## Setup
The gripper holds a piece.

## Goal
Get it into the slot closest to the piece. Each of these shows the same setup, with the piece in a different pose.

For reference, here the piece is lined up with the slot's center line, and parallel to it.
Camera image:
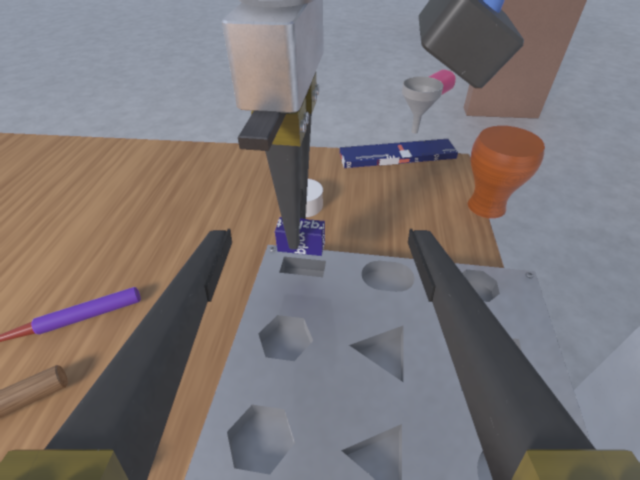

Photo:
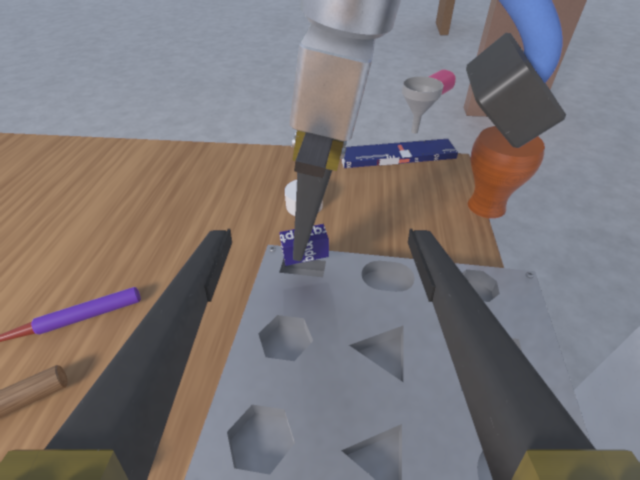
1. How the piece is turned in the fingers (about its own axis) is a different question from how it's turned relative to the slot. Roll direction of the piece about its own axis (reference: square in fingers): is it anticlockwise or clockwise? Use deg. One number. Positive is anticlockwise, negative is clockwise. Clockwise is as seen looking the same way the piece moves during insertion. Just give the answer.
22.3

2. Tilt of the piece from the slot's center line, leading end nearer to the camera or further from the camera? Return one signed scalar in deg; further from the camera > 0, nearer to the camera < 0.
5.0

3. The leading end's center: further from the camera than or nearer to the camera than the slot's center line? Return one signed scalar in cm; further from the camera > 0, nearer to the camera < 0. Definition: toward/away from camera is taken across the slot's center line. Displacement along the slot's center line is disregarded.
-0.08

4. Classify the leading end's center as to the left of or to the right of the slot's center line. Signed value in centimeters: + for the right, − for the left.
0.24
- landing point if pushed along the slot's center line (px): (306, 267)
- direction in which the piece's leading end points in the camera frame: [0.02, 0.65, 0.76]

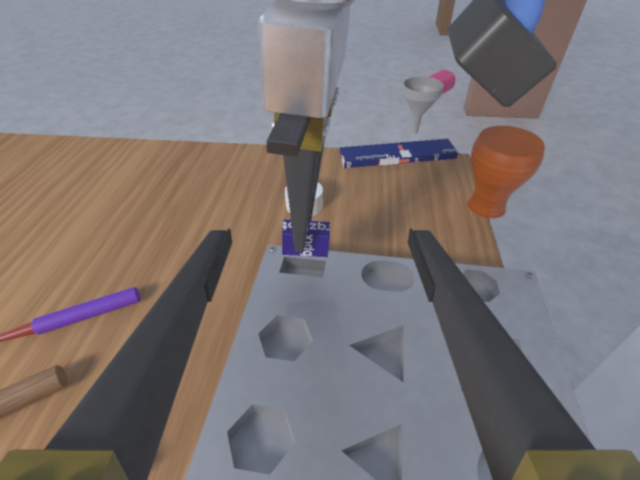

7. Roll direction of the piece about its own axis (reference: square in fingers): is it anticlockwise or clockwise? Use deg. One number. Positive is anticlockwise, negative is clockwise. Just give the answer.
7.6

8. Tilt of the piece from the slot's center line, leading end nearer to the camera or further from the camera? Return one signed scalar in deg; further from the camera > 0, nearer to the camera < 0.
1.1

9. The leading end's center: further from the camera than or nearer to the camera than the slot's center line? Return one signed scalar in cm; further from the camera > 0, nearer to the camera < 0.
-0.28

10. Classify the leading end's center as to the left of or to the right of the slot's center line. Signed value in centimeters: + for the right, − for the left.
0.27
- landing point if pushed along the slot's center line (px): (306, 269)
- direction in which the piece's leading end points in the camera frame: [-0.06, 0.70, 0.71]

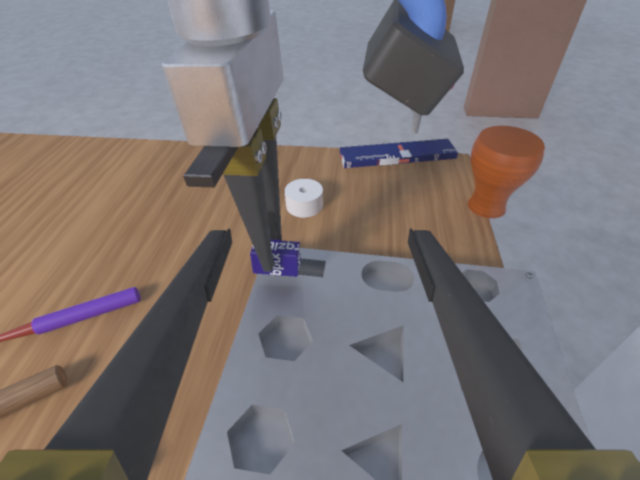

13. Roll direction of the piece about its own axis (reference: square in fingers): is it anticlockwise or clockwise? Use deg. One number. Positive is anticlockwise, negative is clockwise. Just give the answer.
3.4

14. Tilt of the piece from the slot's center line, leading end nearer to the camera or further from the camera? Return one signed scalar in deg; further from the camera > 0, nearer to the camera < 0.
-2.6

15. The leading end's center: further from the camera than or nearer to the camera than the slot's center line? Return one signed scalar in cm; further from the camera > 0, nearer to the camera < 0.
-0.73

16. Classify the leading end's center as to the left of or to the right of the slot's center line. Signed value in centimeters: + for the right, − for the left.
-1.88
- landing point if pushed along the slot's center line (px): (278, 276)
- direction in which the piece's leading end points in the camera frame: [-0.01, 0.75, 0.66]

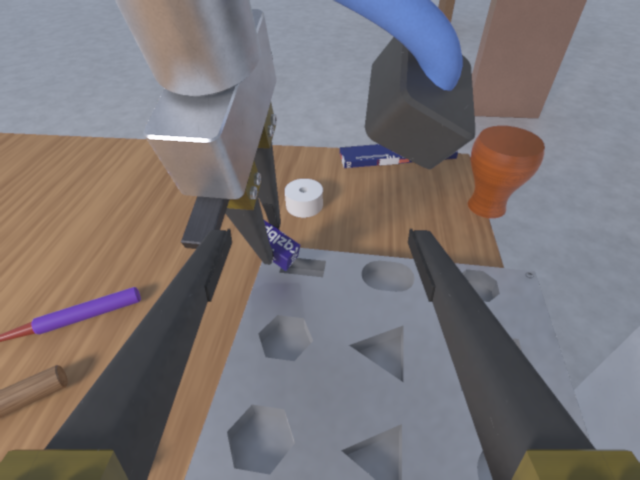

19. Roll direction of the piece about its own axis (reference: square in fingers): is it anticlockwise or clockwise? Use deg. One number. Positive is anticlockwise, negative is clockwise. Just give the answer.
-26.1

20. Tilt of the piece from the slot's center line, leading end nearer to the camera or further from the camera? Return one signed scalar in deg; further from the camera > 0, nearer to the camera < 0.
20.2

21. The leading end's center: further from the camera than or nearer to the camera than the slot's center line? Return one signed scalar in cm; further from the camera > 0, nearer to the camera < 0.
0.56

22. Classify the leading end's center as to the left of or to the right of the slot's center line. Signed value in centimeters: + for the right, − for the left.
-1.95
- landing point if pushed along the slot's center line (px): (276, 264)
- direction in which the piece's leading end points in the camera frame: [-0.13, 0.44, 0.89]
